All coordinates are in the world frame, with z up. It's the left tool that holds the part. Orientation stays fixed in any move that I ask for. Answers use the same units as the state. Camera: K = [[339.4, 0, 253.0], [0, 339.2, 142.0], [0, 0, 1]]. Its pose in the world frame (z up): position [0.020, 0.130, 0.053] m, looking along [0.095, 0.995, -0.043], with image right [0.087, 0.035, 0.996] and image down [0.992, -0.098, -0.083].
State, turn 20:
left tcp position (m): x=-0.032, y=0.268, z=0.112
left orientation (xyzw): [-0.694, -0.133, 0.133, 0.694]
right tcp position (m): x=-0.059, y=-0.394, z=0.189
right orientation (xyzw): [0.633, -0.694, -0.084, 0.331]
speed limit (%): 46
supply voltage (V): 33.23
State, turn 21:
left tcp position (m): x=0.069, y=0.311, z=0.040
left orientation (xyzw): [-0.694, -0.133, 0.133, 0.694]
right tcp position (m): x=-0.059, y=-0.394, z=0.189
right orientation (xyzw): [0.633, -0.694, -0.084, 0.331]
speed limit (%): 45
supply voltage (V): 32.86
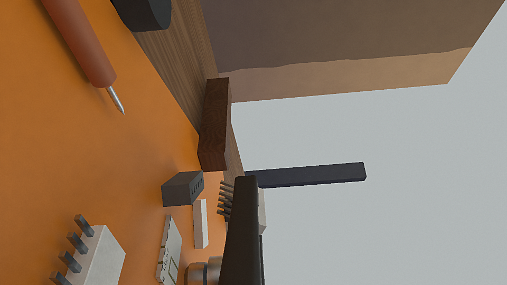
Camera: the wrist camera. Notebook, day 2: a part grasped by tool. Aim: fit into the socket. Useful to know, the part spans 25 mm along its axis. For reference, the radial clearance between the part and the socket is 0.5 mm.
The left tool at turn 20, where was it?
x=-0.032, y=0.268, z=0.112
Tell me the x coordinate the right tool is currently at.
-0.059
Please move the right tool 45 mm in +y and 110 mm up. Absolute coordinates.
x=-0.059, y=-0.349, z=0.299
